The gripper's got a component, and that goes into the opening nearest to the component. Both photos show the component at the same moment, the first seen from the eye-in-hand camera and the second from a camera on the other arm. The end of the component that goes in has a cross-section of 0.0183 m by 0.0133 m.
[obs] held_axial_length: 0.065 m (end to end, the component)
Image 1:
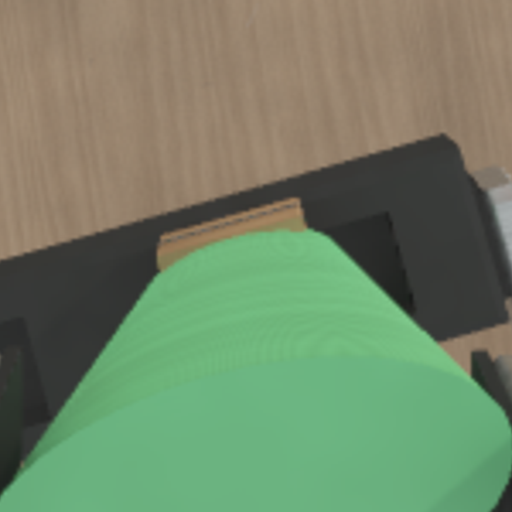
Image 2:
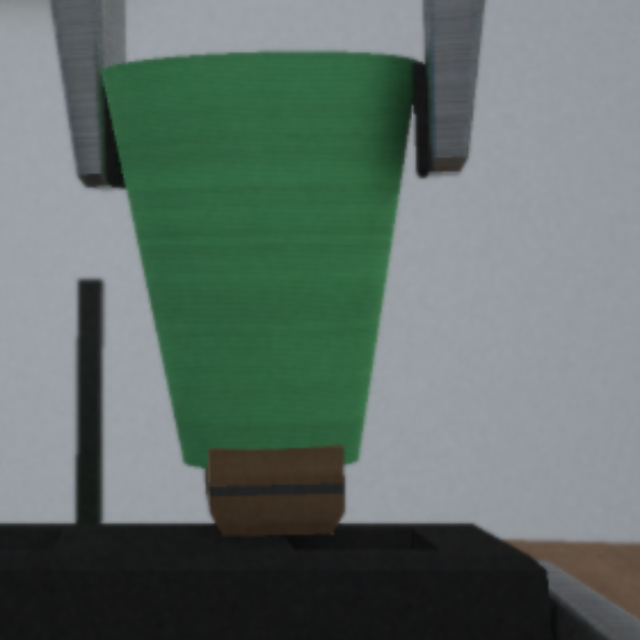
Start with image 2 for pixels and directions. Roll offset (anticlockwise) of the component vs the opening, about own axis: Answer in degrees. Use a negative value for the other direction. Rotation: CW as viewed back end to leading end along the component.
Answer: 0

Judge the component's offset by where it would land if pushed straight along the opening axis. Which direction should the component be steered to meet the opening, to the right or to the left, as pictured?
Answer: It should be steered to the right.

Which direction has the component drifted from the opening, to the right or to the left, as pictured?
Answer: It has drifted to the left.

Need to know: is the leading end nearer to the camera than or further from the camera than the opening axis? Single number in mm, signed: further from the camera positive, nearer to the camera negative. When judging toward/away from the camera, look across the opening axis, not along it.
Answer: 4.7

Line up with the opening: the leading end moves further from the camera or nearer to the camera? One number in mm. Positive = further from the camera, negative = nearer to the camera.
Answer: -4.7

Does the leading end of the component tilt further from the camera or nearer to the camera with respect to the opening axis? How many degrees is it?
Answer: Further, 6°

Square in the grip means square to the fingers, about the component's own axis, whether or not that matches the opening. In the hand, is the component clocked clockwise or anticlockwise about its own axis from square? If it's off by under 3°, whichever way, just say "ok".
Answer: Anticlockwise

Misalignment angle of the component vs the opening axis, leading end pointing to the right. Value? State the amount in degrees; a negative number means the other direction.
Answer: 0

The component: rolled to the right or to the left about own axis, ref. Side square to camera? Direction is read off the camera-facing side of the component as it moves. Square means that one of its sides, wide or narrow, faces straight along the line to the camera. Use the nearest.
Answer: Right
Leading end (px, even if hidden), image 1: [243, 258]
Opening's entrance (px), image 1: [334, 282]
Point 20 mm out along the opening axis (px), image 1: [344, 321]
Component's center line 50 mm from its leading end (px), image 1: [243, 426]
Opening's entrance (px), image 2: [356, 539]
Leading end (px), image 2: [272, 523]
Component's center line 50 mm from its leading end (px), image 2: [262, 171]
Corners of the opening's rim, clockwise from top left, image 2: [280, 529], [412, 529], [441, 550], [294, 550]
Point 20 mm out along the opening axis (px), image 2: [351, 387]
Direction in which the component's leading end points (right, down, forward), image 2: [0.02, 1.00, -0.05]
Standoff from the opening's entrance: 0.9 mm
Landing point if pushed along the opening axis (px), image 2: [272, 529]
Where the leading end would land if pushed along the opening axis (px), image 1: [243, 256]

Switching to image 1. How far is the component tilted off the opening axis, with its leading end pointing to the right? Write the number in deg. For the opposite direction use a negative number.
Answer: 0
